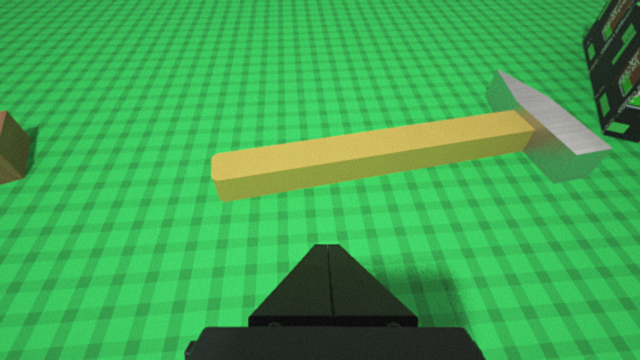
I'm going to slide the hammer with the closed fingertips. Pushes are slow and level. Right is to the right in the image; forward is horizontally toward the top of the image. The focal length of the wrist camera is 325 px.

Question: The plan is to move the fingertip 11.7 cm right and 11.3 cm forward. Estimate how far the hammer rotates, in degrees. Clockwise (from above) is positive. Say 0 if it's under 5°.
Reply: 27
